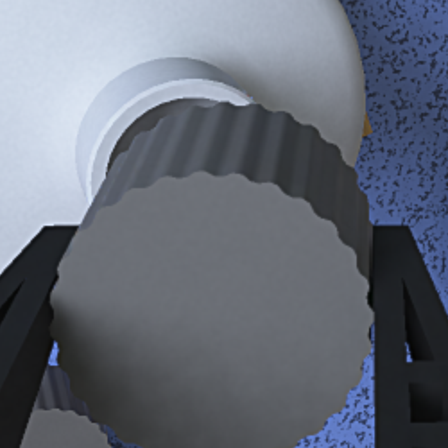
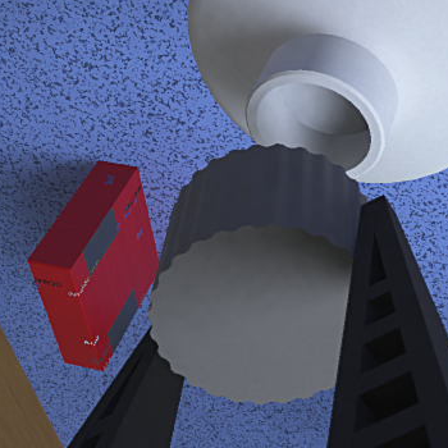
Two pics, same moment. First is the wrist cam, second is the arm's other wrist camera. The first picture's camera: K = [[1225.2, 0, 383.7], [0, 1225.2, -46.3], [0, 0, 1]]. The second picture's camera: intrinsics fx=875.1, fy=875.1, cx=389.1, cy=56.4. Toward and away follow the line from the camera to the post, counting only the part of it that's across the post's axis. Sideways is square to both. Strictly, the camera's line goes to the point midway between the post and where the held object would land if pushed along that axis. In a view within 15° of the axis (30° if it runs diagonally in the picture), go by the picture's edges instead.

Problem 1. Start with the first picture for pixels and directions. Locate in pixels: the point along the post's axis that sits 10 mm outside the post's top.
(203,202)
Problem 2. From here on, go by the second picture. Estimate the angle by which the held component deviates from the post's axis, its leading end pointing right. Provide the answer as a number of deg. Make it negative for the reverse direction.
-12
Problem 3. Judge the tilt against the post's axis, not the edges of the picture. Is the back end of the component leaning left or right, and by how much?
Right, 12°
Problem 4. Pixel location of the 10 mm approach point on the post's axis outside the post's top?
(296,167)
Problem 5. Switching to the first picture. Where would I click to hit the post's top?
(187,175)
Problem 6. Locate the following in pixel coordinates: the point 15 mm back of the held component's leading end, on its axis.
(218,295)
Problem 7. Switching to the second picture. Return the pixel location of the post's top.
(313,130)
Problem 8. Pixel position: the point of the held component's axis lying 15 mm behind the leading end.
(268,291)
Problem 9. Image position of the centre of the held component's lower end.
(272,230)
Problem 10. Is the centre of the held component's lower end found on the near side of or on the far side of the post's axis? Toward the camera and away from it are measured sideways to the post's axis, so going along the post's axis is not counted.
far side
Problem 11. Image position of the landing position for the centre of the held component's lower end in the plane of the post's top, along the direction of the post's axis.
(314,135)
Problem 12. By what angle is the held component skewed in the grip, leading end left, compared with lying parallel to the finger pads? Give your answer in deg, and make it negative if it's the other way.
0
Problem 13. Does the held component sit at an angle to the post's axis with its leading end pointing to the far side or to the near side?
far side
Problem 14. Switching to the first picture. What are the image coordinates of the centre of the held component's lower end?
(233,233)
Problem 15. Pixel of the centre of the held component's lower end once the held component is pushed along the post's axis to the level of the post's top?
(190,166)
